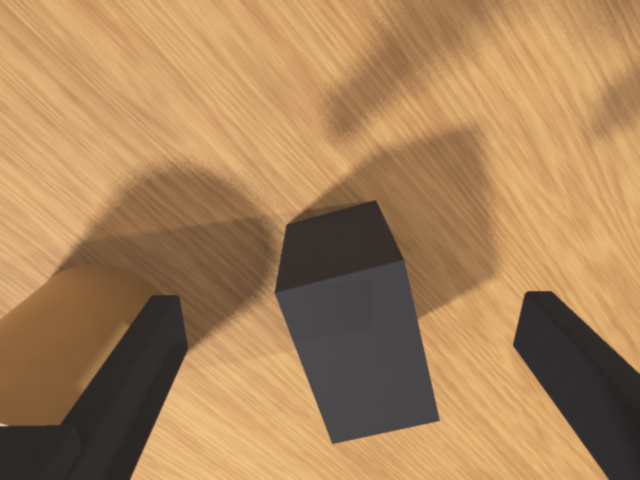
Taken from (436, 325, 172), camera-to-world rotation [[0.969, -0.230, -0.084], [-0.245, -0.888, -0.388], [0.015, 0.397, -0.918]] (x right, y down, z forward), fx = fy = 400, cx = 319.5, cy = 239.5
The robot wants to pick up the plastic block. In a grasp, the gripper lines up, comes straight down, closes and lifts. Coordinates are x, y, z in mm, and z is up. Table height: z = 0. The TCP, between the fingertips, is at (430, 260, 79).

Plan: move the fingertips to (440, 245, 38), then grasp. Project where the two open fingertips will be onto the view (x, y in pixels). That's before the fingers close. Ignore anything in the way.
(254, 285) and (494, 283)

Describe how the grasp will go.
It's held firmly, and lifts cleanly.
